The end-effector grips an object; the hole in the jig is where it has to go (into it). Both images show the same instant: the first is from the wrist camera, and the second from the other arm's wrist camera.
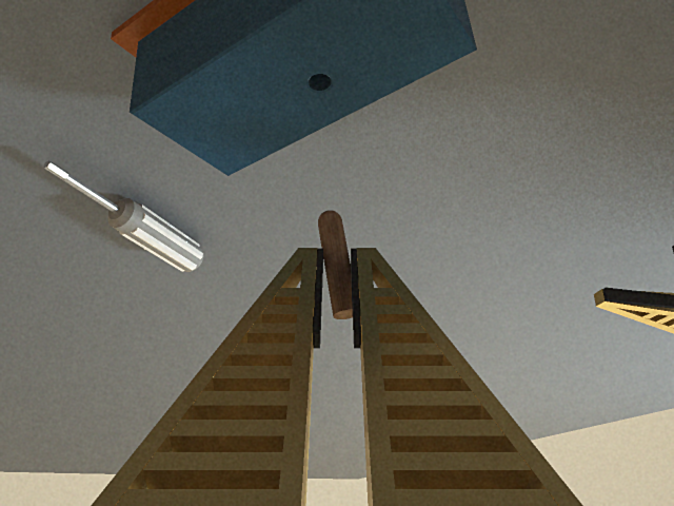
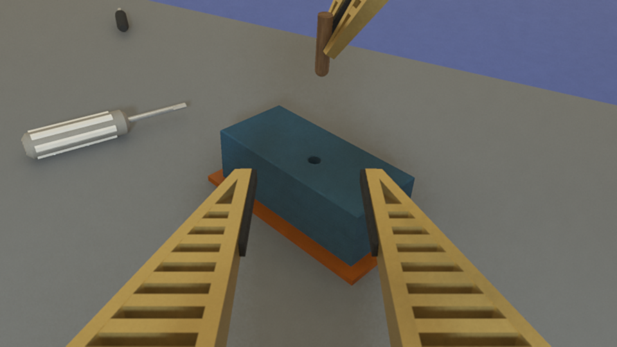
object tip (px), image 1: x=328, y=212
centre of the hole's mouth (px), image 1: x=319, y=83
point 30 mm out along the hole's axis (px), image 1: x=325, y=161
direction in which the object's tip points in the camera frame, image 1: [-0.16, -0.88, 0.44]
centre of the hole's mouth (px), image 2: x=314, y=159
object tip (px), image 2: x=321, y=75
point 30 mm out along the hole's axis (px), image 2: x=317, y=109
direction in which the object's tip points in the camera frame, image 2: [-0.04, 0.75, 0.66]
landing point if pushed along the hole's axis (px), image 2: x=315, y=159
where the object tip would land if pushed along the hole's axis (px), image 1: x=318, y=82

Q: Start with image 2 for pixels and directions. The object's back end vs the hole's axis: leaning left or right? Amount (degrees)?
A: 0 deg

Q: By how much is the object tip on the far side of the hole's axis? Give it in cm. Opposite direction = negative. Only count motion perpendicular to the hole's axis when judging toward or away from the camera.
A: +0.1

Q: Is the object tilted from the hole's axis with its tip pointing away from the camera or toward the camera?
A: away

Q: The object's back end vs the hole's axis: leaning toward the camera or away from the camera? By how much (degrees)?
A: toward, 5 deg

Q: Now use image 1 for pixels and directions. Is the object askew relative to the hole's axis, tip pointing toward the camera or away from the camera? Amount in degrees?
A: toward, 1 deg

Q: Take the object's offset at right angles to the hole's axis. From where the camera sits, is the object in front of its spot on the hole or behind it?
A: in front
